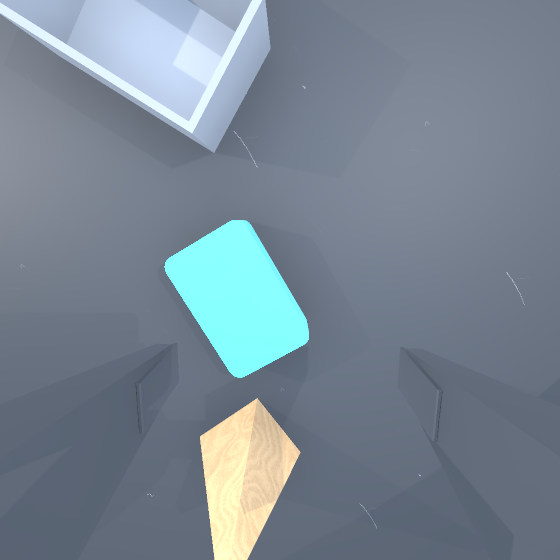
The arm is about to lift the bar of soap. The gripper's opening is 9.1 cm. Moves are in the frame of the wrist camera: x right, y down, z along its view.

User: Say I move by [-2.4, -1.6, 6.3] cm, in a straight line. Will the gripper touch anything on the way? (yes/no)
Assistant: no
